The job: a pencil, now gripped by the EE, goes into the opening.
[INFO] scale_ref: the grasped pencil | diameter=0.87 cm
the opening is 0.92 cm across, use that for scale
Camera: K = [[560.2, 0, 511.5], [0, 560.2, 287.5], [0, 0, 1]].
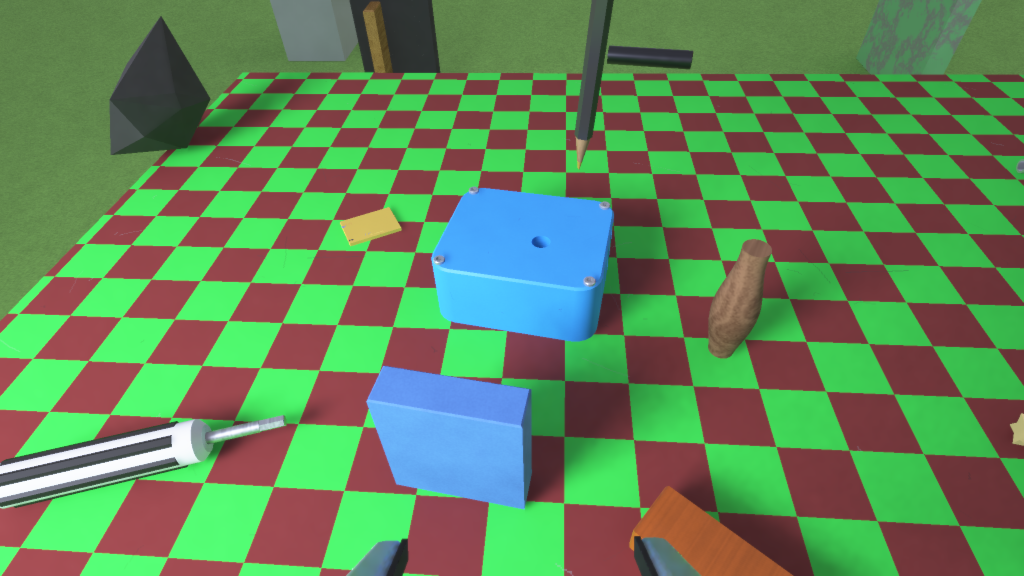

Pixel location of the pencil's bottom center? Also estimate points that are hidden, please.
(578, 168)

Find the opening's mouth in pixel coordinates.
(541, 241)

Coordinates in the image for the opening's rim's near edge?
(540, 247)

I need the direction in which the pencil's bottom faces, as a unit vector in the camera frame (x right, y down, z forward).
[-0.03, 0.68, 0.73]

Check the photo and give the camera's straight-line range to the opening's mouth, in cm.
27.5 cm

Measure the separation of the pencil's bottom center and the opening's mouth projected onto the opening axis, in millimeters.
20.4

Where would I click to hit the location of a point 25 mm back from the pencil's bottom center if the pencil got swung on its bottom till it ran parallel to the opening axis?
(581, 123)

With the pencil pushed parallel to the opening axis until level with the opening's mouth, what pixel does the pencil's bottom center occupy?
(576, 202)

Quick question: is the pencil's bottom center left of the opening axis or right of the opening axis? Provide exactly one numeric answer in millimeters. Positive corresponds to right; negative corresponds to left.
17.2

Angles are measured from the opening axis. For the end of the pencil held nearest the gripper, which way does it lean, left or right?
right

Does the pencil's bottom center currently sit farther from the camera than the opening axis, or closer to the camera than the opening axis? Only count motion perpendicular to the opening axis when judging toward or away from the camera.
farther

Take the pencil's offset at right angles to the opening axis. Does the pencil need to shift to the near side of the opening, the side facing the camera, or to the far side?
near

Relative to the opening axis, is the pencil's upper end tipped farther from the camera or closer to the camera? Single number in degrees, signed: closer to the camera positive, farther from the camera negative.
2
